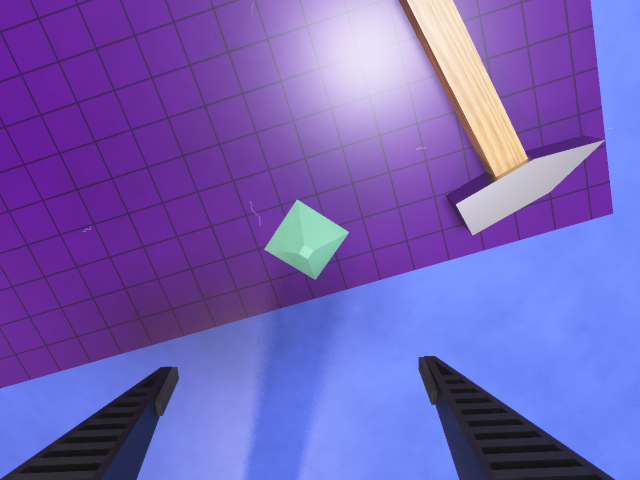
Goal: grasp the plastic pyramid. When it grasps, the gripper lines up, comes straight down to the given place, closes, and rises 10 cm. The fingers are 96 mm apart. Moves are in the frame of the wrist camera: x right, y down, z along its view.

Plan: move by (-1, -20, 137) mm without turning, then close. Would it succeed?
No.

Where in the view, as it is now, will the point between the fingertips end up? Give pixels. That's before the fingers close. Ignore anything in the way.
(306, 284)

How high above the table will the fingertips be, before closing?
16 mm
